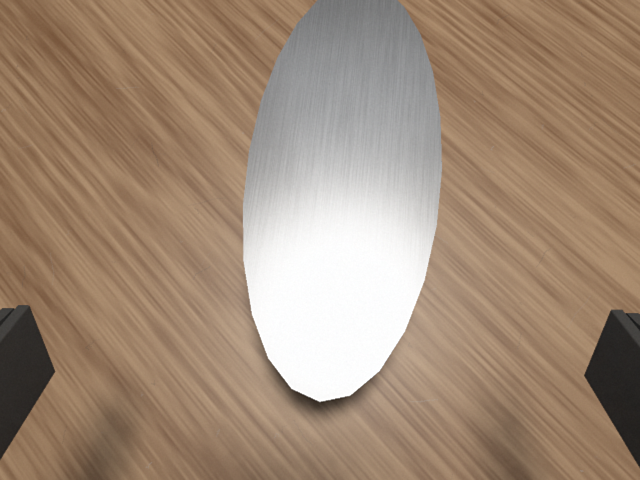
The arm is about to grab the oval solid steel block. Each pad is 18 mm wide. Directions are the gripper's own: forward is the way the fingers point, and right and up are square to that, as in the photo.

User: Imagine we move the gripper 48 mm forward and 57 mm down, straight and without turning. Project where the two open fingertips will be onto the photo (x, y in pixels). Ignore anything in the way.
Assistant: (160, 365) and (478, 368)

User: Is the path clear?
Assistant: No

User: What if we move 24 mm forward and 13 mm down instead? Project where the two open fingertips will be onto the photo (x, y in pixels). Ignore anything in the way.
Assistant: (105, 311) and (534, 314)

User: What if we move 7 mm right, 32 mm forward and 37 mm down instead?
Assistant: (156, 354) and (527, 357)
